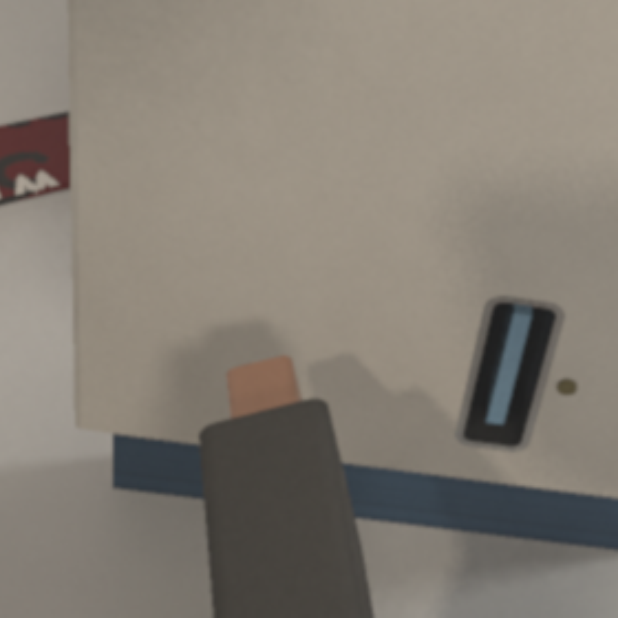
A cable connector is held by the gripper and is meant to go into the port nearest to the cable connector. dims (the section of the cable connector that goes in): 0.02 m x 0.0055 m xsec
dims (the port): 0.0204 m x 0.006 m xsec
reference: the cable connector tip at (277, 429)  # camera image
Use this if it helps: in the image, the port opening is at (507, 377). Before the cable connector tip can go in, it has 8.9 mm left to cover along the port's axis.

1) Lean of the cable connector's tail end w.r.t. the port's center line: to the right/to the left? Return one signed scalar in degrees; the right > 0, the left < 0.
+17
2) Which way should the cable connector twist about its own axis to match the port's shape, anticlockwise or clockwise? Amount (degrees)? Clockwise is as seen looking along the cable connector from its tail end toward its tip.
clockwise, 13°
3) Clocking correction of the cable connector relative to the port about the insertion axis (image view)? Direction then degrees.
CW 13 deg
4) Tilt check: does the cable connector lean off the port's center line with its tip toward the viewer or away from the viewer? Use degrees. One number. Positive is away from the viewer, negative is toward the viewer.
0
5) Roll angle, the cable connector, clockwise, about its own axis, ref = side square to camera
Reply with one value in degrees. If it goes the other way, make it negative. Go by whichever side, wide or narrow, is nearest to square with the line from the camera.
-5
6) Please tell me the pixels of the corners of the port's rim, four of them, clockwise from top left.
(494, 300), (558, 309), (520, 447), (461, 440)
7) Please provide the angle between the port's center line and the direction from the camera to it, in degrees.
50°
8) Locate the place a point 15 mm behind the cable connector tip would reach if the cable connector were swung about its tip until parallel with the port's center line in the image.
(240, 581)
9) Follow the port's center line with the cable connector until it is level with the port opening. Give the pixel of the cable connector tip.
(295, 352)
